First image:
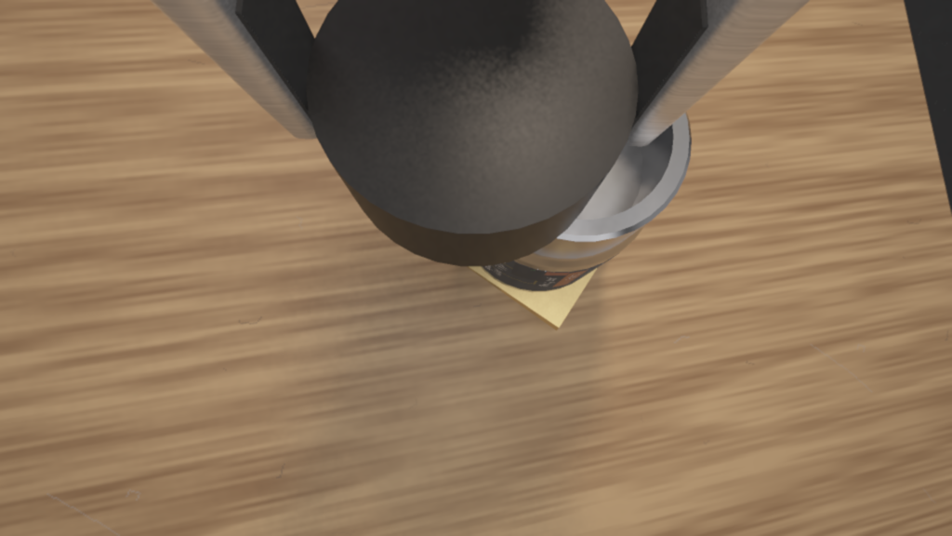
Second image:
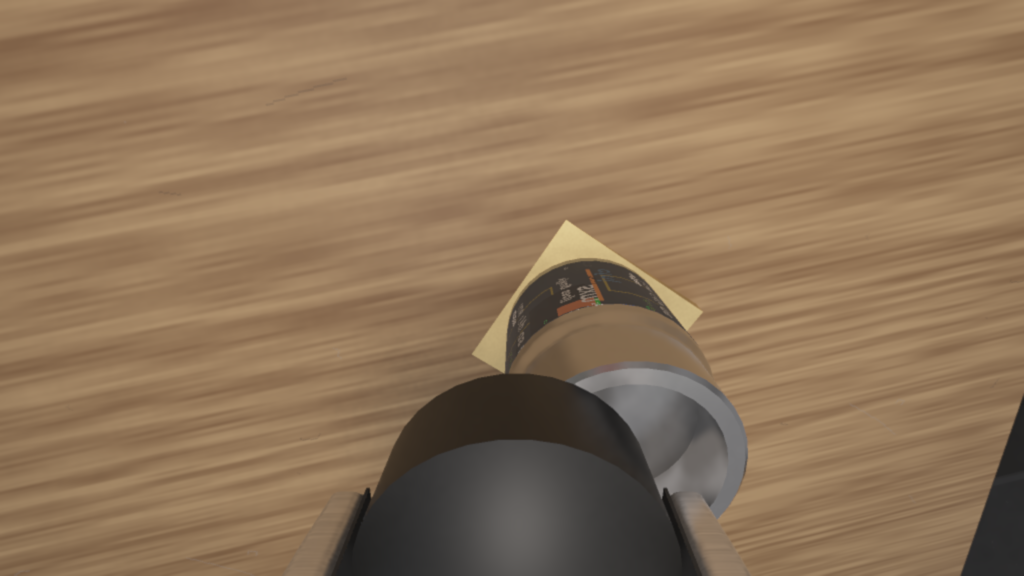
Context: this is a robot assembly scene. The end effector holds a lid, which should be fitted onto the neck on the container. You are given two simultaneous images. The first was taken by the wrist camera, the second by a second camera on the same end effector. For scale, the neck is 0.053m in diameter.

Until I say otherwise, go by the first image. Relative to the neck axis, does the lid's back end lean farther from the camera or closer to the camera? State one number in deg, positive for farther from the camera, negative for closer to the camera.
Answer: 2
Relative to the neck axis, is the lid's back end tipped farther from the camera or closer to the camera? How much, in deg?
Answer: farther, 2°
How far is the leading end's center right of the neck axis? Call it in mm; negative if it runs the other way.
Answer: -23.0
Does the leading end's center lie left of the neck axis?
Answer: yes
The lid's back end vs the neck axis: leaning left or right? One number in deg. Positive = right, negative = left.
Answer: -1
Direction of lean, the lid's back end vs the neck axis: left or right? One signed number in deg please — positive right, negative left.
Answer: -1
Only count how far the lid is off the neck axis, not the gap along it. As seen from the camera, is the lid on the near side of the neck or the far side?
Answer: near
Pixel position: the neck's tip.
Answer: (580, 129)
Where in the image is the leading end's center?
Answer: (472, 142)
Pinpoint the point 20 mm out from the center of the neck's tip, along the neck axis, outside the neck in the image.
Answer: (606, 77)
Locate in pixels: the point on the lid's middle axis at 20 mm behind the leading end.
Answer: (473, 87)
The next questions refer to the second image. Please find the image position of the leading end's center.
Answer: (517, 490)
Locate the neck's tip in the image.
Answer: (629, 470)
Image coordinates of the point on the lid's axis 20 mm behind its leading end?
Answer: (516, 566)
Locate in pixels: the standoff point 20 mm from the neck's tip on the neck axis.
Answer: (653, 545)
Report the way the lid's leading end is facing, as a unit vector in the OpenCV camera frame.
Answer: [0.01, -0.29, 0.96]
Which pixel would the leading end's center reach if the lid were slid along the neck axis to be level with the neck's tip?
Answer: (517, 486)
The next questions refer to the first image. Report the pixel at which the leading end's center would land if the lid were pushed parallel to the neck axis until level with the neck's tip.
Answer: (472, 144)
